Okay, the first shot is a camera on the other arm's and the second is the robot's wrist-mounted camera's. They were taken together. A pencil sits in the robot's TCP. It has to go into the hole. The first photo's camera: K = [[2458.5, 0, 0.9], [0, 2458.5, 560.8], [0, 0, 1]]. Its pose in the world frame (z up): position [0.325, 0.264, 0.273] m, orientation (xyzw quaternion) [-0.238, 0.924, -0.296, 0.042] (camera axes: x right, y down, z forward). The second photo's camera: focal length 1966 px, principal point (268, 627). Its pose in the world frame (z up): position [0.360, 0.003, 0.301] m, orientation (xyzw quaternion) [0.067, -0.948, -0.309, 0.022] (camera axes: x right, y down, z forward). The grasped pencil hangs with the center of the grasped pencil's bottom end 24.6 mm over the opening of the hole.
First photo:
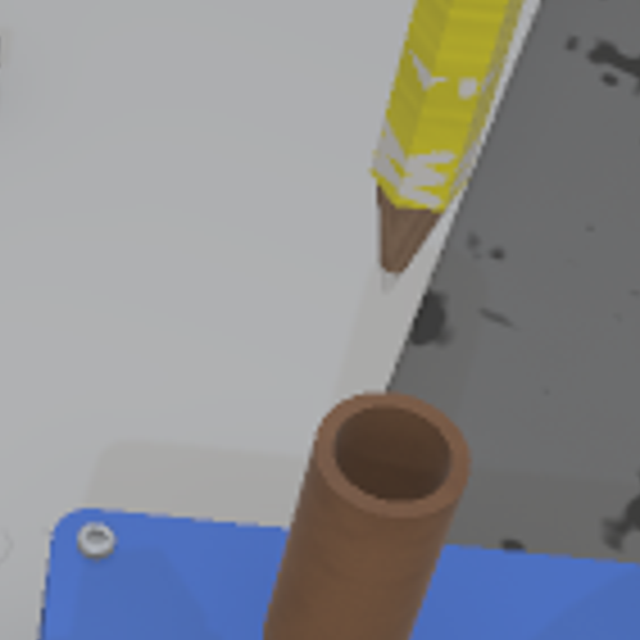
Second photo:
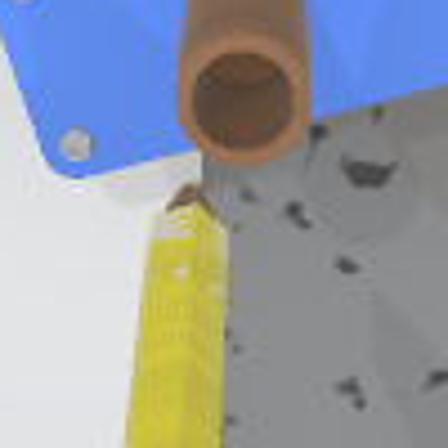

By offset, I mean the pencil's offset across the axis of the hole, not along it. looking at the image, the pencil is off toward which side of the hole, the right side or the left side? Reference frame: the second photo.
the left side
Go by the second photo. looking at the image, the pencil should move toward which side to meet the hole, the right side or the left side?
the right side
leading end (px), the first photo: (385, 290)
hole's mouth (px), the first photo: (392, 453)
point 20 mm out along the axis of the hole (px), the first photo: (430, 335)
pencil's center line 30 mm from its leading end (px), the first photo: (448, 73)
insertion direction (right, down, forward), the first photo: [-0.06, 0.57, 0.82]
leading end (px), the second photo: (191, 180)
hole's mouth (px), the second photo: (242, 101)
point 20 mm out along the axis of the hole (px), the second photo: (240, 165)
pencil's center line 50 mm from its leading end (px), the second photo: (174, 394)
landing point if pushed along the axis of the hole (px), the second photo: (197, 101)
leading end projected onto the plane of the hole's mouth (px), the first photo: (343, 437)
